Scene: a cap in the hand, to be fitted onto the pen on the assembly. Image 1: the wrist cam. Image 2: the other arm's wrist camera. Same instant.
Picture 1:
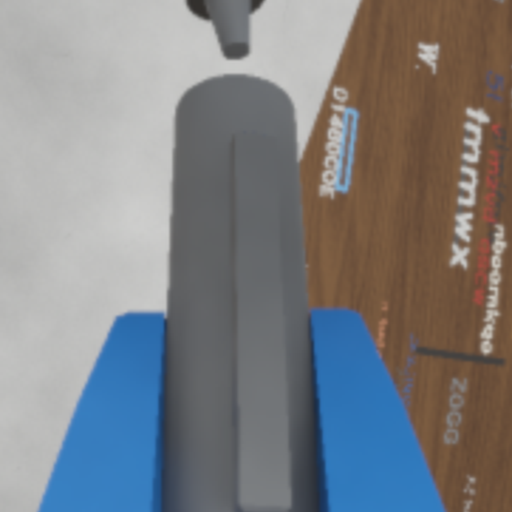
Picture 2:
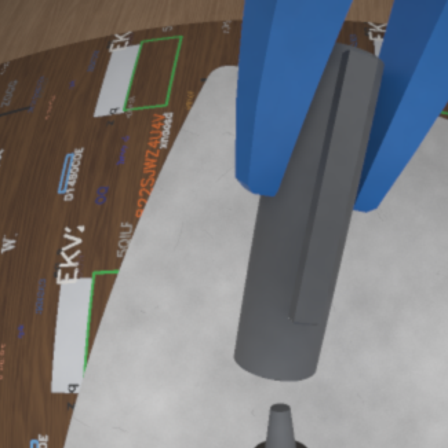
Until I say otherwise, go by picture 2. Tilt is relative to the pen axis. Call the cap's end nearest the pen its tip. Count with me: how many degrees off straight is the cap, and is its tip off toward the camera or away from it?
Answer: 3.2 degrees, away from the camera.

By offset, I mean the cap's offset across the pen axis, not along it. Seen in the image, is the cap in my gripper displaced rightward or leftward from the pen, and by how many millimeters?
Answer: Leftward, 1 mm

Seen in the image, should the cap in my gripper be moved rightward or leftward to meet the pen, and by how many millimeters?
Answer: Rightward, 1 mm

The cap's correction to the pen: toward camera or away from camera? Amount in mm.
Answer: Toward camera, 4 mm.

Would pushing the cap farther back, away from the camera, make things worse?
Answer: Yes

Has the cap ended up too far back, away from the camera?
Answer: Yes

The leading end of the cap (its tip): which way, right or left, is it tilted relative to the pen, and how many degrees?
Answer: Left, 10.5°
